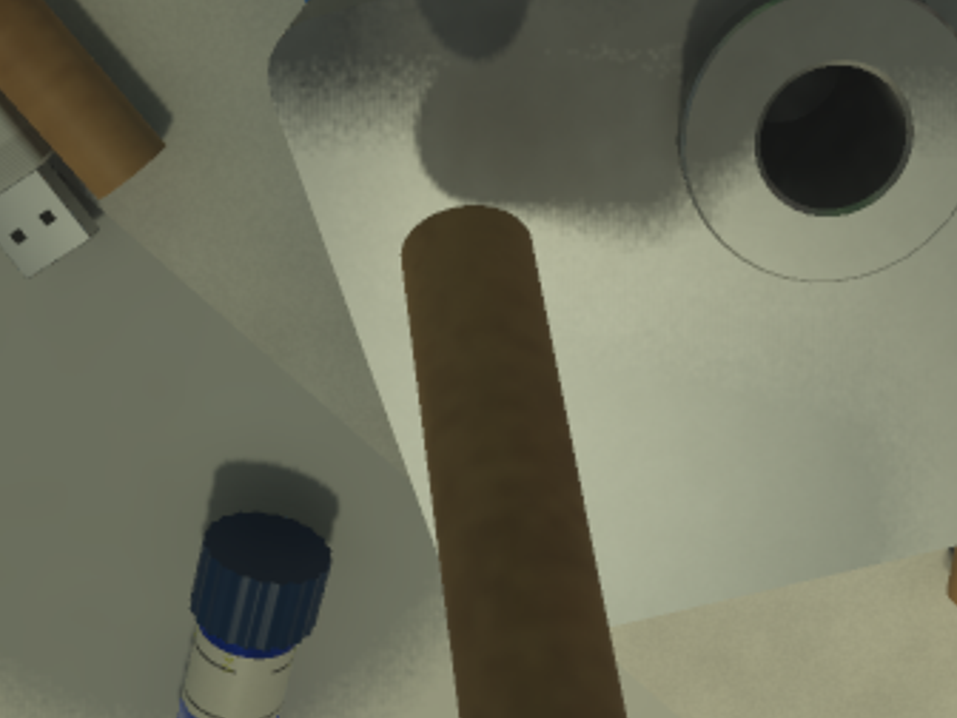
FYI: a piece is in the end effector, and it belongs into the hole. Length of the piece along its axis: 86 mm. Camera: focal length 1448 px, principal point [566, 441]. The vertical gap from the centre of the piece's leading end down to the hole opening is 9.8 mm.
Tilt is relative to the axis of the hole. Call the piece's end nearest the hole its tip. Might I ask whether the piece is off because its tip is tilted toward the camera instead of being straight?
Yes

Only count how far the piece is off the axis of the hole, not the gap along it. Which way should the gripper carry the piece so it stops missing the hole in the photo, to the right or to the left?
It should carry it to the right.

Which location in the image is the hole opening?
[834, 140]

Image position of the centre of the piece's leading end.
[467, 252]

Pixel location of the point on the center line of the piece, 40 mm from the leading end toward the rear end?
[531, 645]

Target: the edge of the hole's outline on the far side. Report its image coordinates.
[846, 208]

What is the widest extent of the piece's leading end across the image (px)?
132 px

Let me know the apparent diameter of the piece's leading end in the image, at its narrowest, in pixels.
90 px

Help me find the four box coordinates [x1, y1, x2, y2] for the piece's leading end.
[401, 205, 532, 296]

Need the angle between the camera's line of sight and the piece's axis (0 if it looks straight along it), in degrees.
47.4 degrees

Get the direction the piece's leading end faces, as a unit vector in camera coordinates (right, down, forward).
[-0.16, -0.81, 0.57]

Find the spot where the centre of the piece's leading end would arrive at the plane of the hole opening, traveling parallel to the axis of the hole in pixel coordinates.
[471, 218]

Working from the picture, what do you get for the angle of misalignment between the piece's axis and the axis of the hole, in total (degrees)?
28.7 degrees
